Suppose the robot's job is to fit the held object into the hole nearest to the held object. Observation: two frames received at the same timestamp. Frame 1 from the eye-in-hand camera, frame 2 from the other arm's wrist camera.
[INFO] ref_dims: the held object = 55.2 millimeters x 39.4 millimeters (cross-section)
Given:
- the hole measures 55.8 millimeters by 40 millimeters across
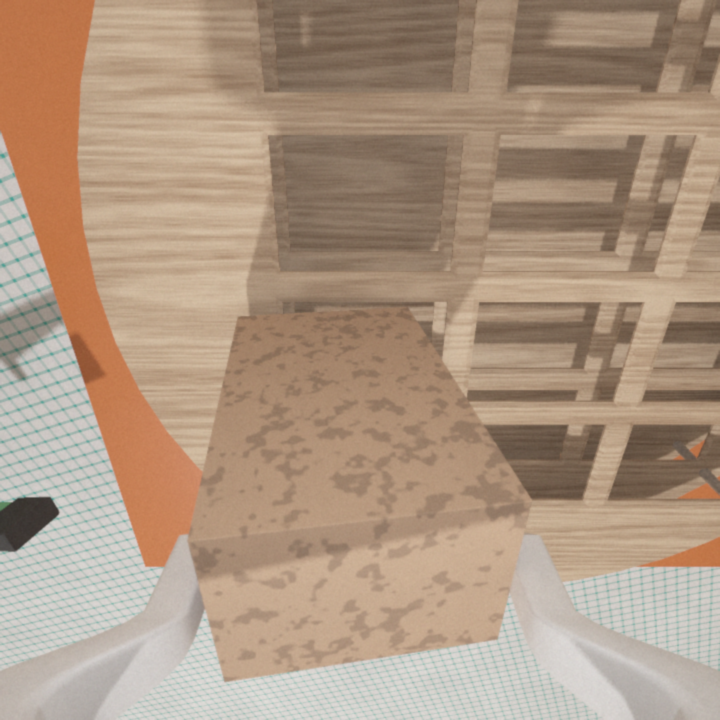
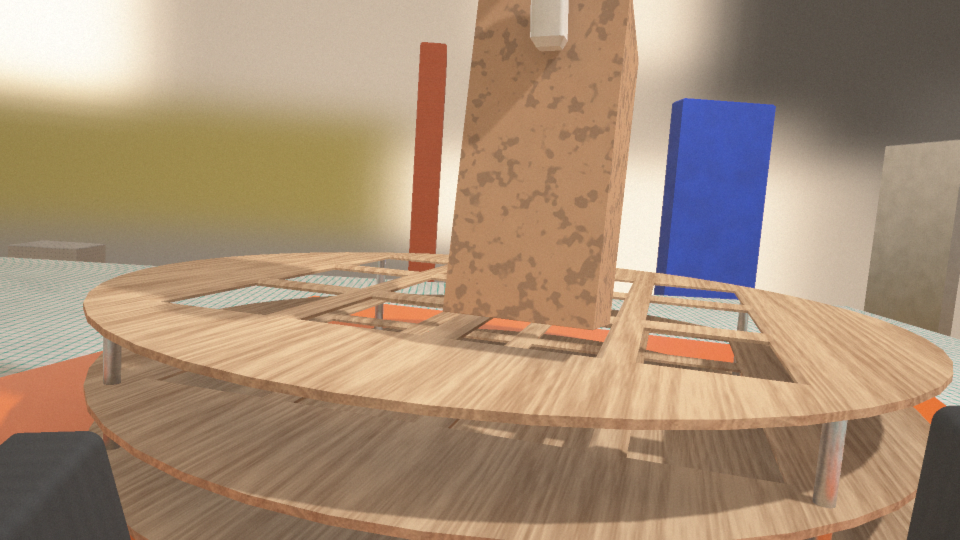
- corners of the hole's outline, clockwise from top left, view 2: (452, 337), (500, 308), (612, 320), (595, 355)
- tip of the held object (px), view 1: (326, 364)
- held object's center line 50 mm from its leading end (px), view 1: (343, 460)
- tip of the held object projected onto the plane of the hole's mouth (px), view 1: (327, 357)
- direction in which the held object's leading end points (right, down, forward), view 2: [-0.11, 0.99, -0.02]
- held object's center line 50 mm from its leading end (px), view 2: (554, 150)
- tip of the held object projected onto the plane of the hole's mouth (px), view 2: (533, 336)
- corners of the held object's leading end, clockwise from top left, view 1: (237, 316), (407, 306), (402, 405), (251, 417)

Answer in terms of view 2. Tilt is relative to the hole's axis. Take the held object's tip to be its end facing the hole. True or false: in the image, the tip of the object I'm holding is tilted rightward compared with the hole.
False

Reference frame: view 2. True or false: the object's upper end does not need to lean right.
true
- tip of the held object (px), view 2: (535, 318)

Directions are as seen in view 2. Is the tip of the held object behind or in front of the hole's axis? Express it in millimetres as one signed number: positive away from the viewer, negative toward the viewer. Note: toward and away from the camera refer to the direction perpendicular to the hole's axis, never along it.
-13.0

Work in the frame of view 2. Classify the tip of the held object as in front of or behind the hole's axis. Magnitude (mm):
in front, 13.0 mm
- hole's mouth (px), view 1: (364, 356)

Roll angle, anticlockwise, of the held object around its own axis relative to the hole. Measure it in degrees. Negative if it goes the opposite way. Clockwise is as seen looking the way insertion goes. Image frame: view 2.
0
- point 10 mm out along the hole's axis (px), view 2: (543, 296)
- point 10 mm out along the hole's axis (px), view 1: (365, 370)
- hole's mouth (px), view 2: (540, 328)

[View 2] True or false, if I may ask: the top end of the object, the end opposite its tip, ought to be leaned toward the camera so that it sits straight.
True

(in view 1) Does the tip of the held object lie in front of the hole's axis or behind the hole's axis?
behind
